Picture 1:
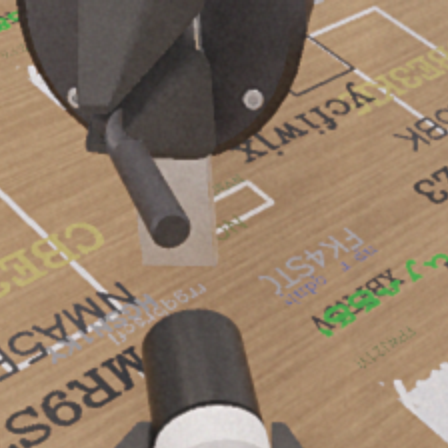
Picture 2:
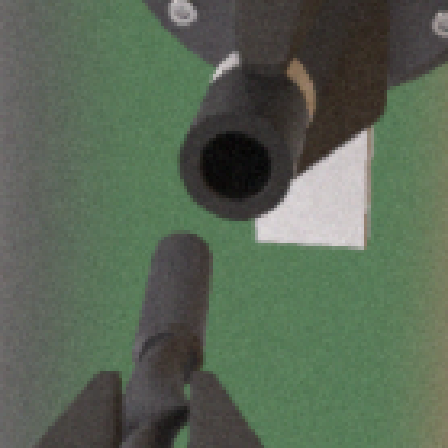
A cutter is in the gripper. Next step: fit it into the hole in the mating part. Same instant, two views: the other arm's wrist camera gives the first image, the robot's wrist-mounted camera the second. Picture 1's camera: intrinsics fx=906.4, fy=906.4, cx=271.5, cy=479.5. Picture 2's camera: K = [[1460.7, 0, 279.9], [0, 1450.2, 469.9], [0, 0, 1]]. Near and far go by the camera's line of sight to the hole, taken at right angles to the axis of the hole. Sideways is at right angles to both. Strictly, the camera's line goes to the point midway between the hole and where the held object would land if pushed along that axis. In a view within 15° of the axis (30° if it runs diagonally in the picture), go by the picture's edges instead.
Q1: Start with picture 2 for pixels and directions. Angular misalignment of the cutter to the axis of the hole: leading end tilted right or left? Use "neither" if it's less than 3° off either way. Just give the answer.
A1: left
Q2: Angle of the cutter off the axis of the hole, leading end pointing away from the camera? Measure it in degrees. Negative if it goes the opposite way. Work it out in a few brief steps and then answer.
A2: If it were straight, the cutter would be seen about 29° from end-on
It's seen about 18° from end-on
Its back end leans 29 - 18 = 11° closer to the camera, so its leading end points farther from the camera
Final answer: 11
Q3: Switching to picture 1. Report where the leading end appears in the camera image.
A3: [171, 231]
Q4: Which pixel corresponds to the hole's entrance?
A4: [192, 348]
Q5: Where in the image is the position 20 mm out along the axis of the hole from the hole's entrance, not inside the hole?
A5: [175, 261]
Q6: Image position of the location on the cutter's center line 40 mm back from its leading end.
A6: [117, 134]
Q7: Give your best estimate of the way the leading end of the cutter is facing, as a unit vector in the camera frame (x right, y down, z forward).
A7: [0.33, 0.64, -0.69]
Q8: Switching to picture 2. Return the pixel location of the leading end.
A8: [183, 258]
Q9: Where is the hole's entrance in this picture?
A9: [235, 167]
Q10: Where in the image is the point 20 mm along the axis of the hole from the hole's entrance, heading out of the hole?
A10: [208, 237]
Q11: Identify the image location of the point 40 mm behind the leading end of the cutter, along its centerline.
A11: [161, 403]
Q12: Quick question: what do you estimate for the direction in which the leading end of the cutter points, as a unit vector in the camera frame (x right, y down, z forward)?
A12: [-0.01, -0.45, 0.90]
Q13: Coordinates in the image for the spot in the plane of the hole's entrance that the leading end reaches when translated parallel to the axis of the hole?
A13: [219, 168]
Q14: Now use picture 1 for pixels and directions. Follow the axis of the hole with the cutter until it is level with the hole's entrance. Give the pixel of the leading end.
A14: [192, 337]
